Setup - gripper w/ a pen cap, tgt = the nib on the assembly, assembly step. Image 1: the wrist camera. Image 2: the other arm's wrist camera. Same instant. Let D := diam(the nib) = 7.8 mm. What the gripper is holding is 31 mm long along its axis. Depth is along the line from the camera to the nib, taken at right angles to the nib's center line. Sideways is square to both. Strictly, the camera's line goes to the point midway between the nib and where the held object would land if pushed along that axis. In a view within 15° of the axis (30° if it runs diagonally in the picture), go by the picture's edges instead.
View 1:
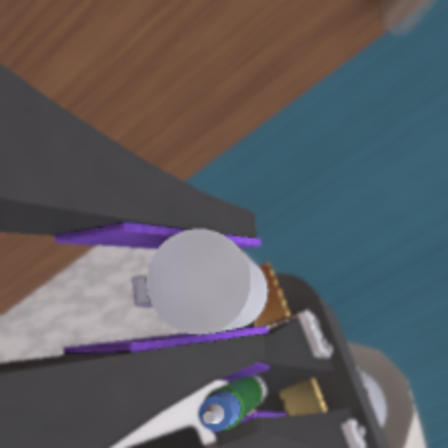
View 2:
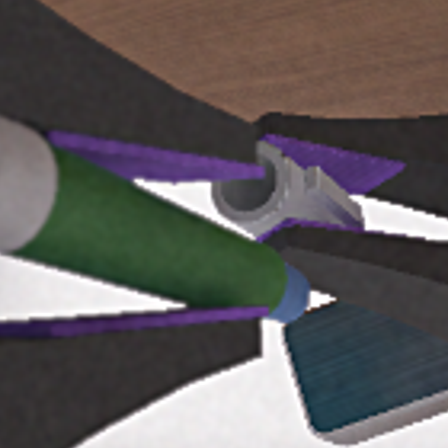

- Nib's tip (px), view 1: (208, 417)
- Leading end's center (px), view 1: (229, 291)
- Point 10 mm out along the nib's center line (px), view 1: (198, 424)
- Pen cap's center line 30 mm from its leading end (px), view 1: (199, 282)
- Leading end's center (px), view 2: (248, 181)
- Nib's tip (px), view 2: (302, 301)
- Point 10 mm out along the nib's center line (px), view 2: (329, 311)
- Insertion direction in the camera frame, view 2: [-0.41, -0.18, -0.89]
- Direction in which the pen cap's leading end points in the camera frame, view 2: [-0.41, -0.23, -0.89]
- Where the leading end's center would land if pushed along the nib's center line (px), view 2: (215, 162)
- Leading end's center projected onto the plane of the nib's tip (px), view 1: (238, 296)
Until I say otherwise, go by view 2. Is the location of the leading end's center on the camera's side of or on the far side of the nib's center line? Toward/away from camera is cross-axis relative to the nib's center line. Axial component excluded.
Far side
